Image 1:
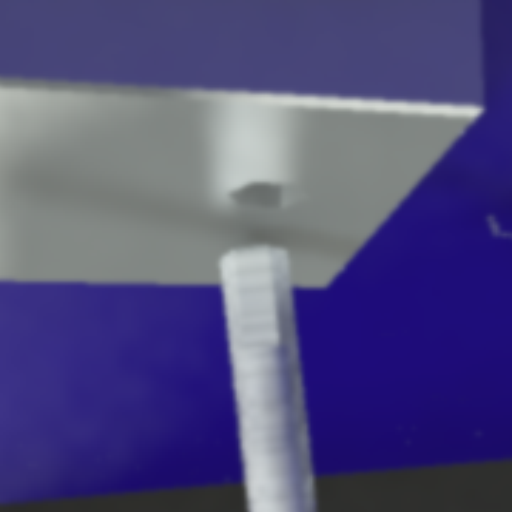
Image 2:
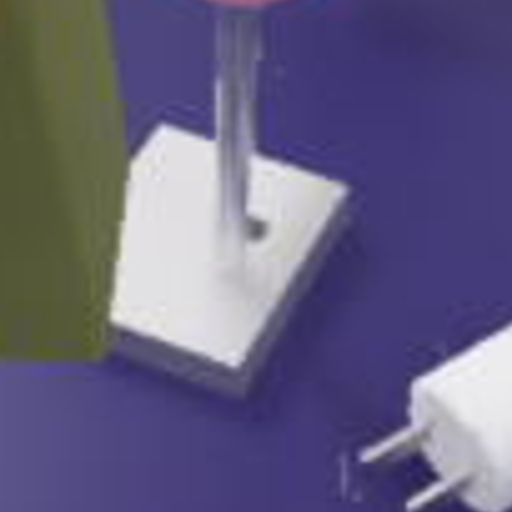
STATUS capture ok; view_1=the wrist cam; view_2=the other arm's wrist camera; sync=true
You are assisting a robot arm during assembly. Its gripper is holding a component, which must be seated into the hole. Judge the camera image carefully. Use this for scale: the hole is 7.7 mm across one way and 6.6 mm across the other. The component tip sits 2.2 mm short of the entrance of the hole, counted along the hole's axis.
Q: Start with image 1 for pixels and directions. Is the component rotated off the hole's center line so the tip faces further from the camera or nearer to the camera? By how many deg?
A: 3 degrees nearer
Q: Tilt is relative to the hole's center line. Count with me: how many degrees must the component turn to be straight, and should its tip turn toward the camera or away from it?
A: 3 degrees, away from the camera.
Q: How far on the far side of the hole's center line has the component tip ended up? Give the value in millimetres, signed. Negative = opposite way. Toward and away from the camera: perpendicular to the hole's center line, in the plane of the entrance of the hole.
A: +10.9
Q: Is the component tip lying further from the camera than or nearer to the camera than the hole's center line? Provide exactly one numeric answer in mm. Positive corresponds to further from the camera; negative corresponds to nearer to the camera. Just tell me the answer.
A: +10.9
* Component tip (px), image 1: (253,252)
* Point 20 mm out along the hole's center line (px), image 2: (250,161)
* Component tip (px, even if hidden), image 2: (229,258)
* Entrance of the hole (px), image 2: (252,229)
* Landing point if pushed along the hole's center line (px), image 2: (230,265)
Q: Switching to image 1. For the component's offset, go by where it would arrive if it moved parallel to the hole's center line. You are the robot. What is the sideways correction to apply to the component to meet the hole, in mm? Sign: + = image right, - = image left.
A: +1.6 mm
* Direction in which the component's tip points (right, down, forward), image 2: [-0.08, 0.63, 0.77]
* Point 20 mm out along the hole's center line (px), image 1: (276,413)
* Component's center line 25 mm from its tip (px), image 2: (232,178)
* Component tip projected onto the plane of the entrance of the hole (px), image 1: (252,231)
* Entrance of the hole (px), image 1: (268,195)
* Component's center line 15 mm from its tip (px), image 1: (270,399)
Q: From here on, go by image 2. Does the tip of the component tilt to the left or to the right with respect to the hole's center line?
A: Left
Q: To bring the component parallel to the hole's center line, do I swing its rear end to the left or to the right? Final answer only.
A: Left
